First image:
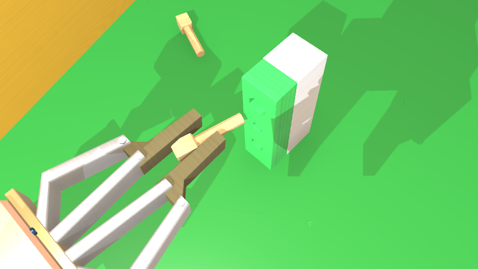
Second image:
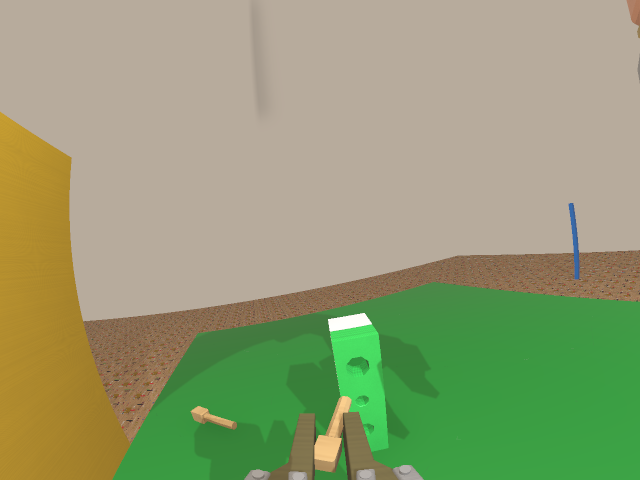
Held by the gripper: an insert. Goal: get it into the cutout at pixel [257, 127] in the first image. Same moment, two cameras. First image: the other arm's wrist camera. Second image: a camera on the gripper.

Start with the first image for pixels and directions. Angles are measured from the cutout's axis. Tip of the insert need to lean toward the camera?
No
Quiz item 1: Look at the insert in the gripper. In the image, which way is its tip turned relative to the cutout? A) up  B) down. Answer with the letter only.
B
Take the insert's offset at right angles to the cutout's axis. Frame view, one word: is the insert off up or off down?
up
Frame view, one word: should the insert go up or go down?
down
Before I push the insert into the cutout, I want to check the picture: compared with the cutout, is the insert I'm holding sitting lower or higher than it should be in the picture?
higher
